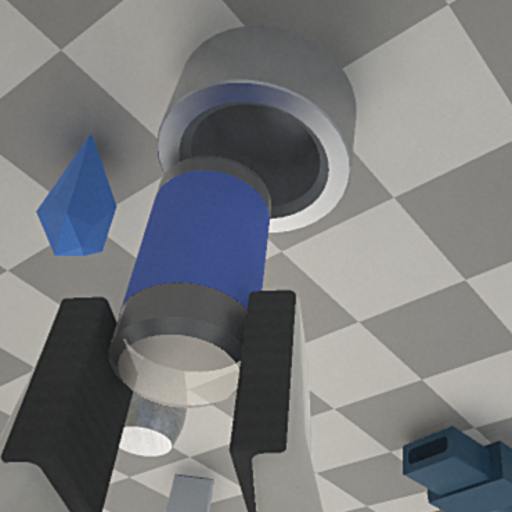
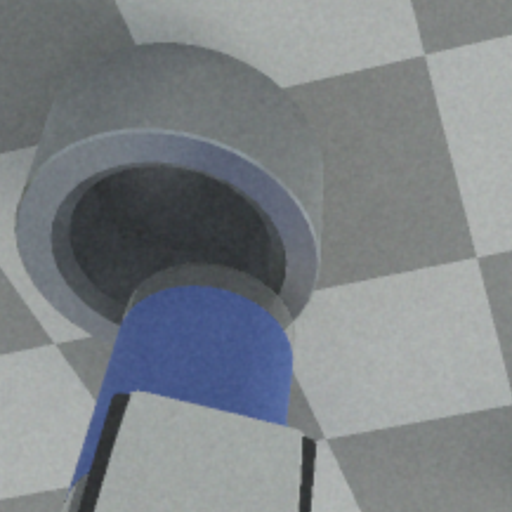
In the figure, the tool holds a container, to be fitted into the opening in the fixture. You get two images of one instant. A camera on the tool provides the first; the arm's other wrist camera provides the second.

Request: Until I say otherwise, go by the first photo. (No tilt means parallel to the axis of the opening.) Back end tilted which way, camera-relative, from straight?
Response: Toward the camera.

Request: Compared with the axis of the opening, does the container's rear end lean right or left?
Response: Right

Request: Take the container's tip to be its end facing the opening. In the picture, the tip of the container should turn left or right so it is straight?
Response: right

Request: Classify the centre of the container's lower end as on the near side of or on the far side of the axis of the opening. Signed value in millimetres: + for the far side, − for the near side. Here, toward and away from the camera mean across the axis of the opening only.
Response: 11

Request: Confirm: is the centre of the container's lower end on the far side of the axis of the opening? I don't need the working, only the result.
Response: Yes
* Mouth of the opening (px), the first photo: (254, 165)
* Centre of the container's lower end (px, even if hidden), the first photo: (216, 195)
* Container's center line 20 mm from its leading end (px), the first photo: (203, 259)
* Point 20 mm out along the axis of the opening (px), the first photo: (238, 232)
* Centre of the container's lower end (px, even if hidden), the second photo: (212, 323)
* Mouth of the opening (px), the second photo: (170, 258)
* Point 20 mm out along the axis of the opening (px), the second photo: (151, 363)
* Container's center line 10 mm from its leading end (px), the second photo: (203, 369)
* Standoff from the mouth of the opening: 1 mm
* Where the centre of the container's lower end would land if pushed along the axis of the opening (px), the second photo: (213, 318)
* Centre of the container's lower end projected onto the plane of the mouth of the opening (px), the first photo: (217, 192)
